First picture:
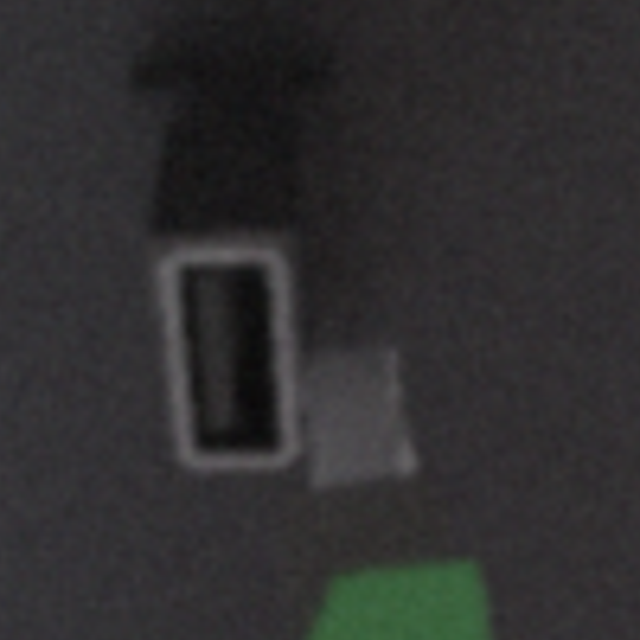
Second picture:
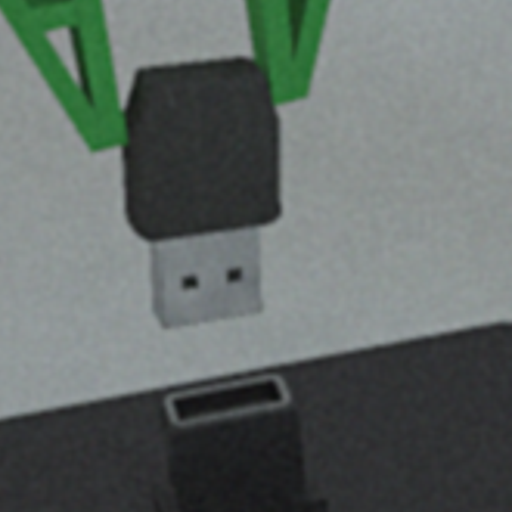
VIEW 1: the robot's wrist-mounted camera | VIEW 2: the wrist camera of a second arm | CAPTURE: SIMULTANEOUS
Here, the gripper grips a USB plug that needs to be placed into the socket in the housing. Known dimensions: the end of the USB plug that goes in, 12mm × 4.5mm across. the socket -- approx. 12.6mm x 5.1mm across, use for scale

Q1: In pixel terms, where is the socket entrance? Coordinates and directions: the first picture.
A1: [231, 361]
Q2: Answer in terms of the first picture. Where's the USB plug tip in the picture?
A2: [362, 441]
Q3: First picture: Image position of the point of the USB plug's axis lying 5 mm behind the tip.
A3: [370, 507]
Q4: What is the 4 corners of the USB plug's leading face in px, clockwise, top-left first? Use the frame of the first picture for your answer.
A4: [299, 356], [390, 341], [422, 520], [337, 534]
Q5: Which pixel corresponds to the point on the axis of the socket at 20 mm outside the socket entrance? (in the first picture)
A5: [210, 602]
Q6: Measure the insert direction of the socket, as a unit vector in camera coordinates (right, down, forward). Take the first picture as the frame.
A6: [-0.04, -0.56, 0.83]
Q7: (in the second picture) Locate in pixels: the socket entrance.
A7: [227, 399]
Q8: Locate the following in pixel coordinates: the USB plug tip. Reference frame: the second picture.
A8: [207, 313]
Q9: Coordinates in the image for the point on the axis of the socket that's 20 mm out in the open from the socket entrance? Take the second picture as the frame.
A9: [210, 255]
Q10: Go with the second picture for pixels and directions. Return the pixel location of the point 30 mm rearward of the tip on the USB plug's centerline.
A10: [199, 74]
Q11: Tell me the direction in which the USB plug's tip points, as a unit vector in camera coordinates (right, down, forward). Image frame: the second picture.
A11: [-0.07, 0.86, 0.50]
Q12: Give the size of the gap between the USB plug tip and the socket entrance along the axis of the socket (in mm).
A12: 7.8 mm
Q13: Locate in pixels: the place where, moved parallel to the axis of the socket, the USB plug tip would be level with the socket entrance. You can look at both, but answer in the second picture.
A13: [214, 368]
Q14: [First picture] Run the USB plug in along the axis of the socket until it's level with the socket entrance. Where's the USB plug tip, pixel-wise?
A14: [362, 355]
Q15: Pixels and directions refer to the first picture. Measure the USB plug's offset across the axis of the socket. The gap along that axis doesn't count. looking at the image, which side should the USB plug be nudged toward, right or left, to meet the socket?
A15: left
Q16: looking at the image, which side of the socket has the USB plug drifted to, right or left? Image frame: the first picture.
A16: right
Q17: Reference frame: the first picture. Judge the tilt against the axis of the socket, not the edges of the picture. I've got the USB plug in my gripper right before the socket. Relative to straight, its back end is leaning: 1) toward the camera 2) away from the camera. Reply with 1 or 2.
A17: 2
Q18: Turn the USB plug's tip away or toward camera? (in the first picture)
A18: away
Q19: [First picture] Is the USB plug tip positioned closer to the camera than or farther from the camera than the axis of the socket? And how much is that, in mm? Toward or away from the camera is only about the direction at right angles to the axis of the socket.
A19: Closer, 0.7 mm
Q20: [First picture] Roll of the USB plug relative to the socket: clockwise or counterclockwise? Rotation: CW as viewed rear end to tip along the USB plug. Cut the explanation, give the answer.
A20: Counterclockwise
